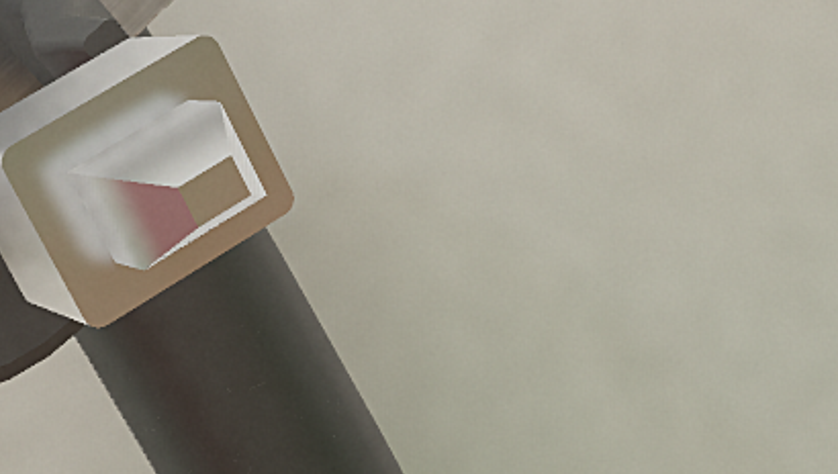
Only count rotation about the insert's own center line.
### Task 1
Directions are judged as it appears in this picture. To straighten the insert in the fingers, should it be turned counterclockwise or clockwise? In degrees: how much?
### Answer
Counterclockwise, 14 degrees
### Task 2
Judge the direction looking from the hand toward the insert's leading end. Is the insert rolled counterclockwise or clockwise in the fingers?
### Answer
Counterclockwise
